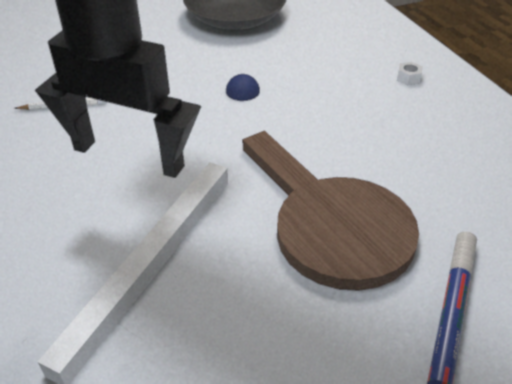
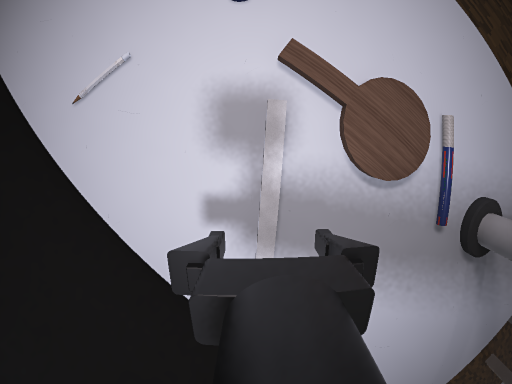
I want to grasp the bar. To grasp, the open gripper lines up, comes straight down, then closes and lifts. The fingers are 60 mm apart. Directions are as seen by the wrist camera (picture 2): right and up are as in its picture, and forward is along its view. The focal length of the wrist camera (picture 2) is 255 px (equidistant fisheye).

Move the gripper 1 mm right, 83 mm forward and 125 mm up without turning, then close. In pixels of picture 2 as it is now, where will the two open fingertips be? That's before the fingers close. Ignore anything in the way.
(237, 101) and (295, 101)

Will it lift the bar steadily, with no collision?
Yes
